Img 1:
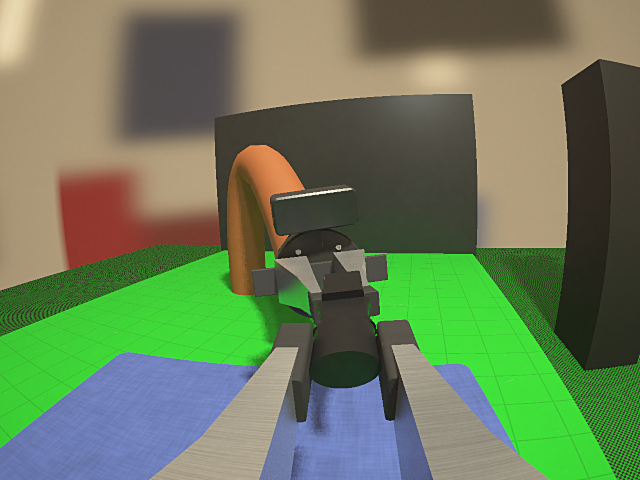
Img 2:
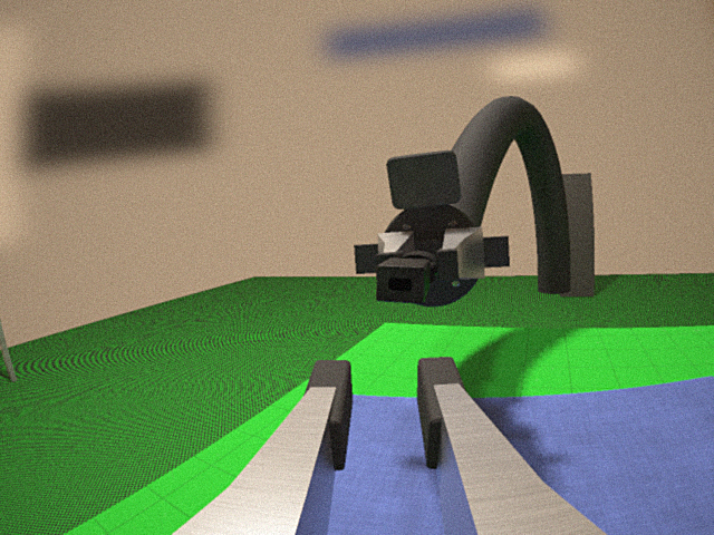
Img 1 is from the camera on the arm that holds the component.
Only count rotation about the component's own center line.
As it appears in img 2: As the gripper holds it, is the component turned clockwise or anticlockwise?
clockwise
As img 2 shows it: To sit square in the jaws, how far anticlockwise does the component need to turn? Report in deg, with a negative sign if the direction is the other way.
5
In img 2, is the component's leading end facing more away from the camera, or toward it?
toward
